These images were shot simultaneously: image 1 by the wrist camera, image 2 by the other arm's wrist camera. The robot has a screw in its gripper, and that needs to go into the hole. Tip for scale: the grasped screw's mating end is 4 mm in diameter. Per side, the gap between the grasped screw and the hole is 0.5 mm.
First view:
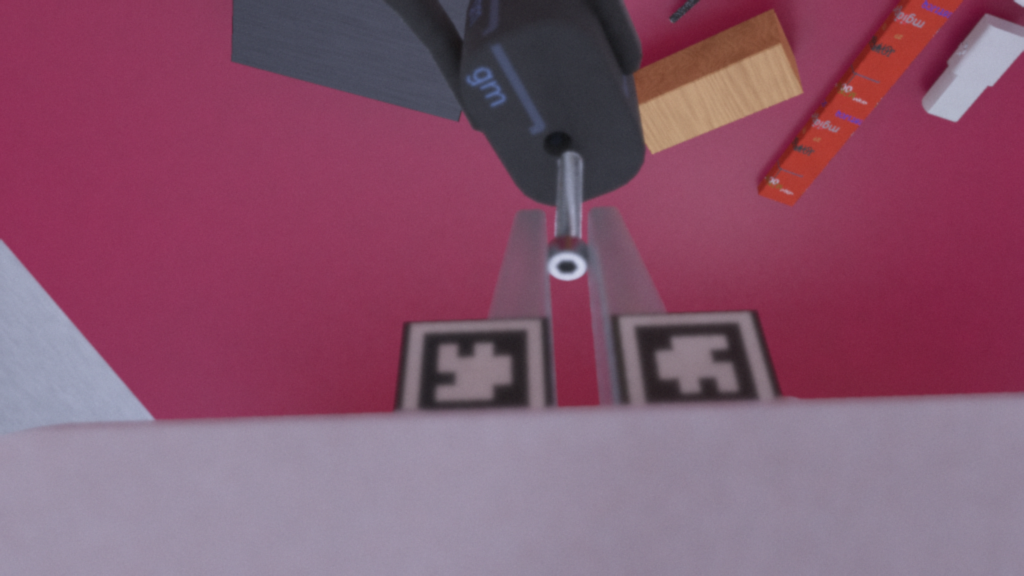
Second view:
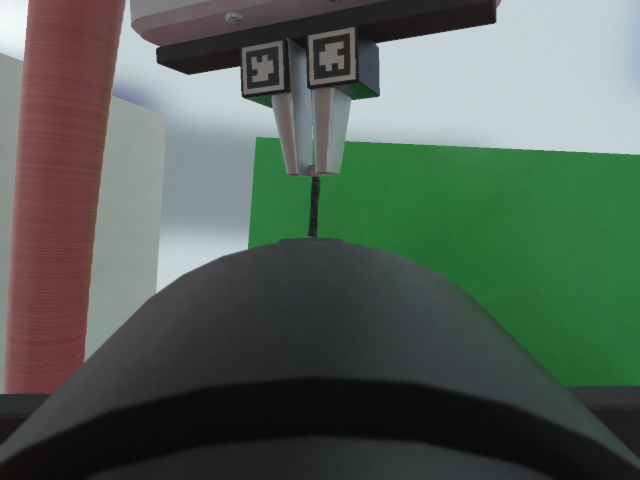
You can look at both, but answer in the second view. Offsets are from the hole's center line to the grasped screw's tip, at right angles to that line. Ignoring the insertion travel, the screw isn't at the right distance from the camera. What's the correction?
Bring it closer to the camera.
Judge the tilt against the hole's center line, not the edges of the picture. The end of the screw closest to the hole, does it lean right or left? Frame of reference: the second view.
It leans left.
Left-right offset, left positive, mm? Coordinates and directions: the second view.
1 mm
